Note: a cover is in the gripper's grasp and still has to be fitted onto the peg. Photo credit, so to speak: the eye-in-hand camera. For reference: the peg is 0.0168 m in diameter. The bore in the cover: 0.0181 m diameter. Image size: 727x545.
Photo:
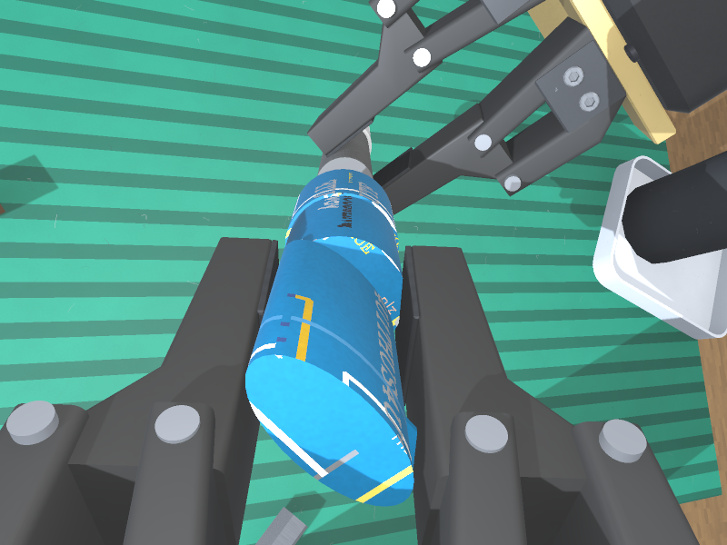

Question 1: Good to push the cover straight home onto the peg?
Yes. It's lined up and straight, so push it straight on.
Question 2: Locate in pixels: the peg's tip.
x=344, y=186
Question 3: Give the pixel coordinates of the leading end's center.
x=343, y=217
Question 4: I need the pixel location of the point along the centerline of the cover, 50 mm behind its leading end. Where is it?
x=339, y=313
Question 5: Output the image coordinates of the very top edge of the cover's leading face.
x=342, y=168
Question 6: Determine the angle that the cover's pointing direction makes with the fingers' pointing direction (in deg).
15°
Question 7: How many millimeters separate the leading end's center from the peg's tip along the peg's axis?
Can't tell exactly when looking along the axis: about 16 to 33 mm. A side view would settle it.
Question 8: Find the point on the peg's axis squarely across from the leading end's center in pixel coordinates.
x=343, y=217
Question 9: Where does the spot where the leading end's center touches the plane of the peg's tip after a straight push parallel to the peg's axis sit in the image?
x=344, y=186
